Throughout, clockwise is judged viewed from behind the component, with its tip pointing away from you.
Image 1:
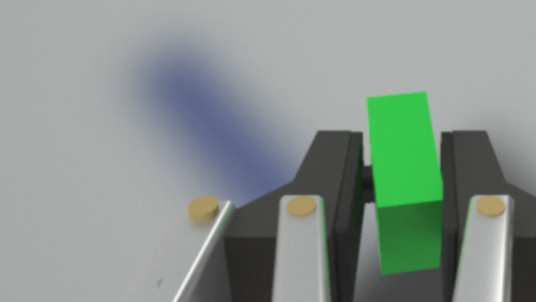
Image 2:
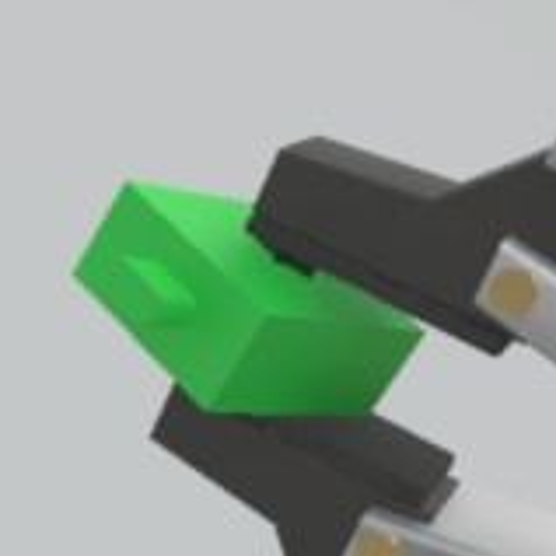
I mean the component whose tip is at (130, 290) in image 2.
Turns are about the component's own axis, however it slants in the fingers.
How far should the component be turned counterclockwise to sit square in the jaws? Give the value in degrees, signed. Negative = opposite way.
-8
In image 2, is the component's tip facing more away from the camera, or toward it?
toward
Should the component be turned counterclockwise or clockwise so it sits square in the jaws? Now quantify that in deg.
clockwise, 8°
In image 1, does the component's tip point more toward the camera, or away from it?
away
